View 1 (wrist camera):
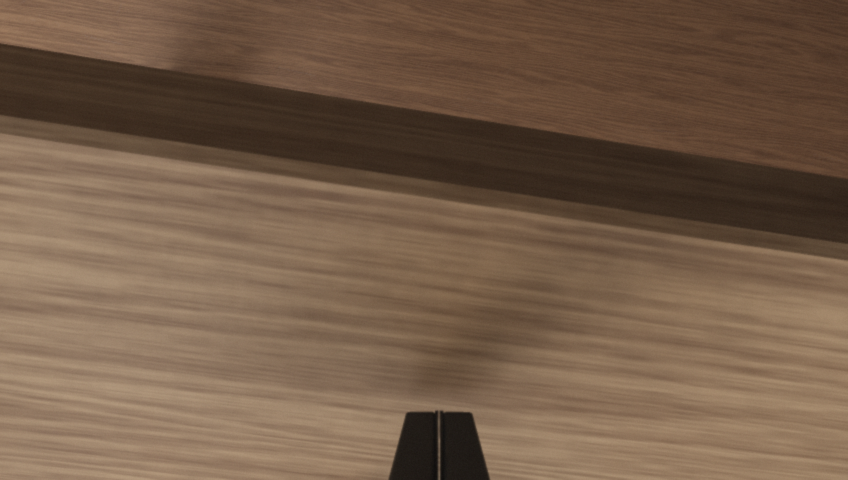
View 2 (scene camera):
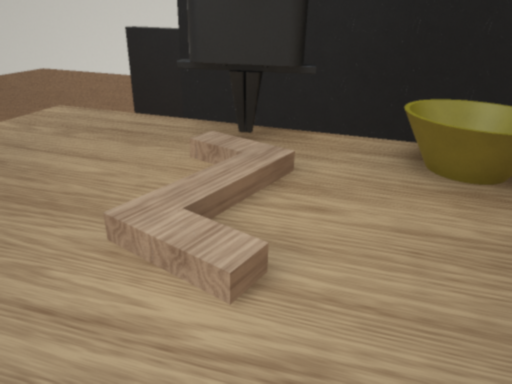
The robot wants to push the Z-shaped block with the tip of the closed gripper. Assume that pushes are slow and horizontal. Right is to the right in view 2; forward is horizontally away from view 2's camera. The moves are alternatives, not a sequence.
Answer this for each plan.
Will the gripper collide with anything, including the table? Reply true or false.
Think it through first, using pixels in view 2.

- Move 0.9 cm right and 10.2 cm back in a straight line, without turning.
Path of the gripper's tip: [245, 132] to [255, 174]
Height above the table: 0.6 cm to 0.6 cm
After 4.6 cm, a finger hits the Z-shaped block at [240, 137].
Answer: true

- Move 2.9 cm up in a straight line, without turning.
Path of the gripper's tip: [245, 132] to [246, 100]
Height above the table: 0.6 cm to 3.4 cm
Nothing is in the way.
Answer: false

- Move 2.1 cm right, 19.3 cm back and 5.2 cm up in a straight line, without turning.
Path of the gripper's tip: [245, 132] to [286, 145]
Height above the table: 0.6 cm to 5.8 cm
Nothing is in the way.
Answer: false

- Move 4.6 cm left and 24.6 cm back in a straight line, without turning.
Path of the gripper's tip: [245, 132] to [92, 335]
Height above the table: 0.6 cm to 0.6 cm
After 3.9 cm, a finger hits the Z-shaped block at [226, 134].
Answer: true
